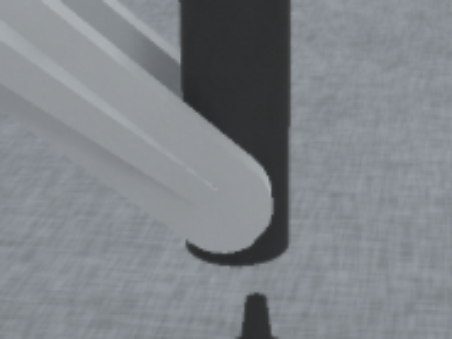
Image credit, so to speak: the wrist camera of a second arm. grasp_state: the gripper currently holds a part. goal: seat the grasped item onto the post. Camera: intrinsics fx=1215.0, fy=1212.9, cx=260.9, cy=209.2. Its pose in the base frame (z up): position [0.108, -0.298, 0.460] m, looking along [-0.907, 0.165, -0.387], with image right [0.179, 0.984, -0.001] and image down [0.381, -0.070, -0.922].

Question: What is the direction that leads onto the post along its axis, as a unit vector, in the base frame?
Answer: [0.00, 0.00, -1.00]

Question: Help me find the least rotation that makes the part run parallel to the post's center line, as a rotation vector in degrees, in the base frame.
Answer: [0, 0, 0]

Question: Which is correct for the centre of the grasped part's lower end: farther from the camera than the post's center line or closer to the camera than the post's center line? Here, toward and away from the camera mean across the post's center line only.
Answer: Farther

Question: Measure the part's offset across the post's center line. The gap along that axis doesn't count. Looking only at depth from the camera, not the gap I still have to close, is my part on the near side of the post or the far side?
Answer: It's on the far side.

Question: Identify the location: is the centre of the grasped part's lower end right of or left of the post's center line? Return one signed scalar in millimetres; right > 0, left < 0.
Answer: -2.5

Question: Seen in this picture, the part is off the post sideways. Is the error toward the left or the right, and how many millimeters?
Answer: Toward the left, 2.5 mm

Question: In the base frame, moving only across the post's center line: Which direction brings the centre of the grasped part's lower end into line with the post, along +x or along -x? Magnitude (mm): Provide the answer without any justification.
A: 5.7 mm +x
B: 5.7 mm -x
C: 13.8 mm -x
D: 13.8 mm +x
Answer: A

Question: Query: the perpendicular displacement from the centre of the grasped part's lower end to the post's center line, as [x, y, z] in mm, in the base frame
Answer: [5.7, 1.5, 0.0]

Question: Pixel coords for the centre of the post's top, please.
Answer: (256, 297)

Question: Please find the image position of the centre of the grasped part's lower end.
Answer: (237, 245)

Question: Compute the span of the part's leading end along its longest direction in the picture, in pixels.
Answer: 103 px

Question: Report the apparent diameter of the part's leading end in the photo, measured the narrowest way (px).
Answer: 43 px

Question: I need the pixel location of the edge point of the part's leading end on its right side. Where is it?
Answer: (288, 245)

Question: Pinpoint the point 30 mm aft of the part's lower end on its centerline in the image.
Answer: (235, 27)

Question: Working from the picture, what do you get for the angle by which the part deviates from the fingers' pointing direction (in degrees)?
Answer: 50°

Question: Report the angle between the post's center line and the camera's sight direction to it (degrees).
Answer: 63°

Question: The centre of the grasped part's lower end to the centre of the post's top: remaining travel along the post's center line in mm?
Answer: 5.2 mm

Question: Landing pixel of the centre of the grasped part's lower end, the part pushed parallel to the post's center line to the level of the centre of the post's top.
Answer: (237, 280)
